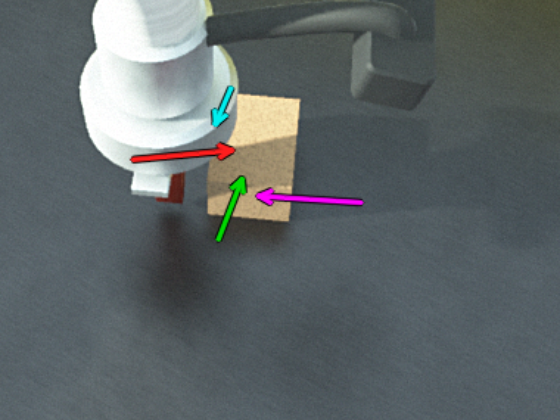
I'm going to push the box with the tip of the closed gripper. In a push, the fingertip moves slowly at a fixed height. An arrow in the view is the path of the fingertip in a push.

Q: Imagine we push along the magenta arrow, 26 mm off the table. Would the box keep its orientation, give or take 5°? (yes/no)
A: no
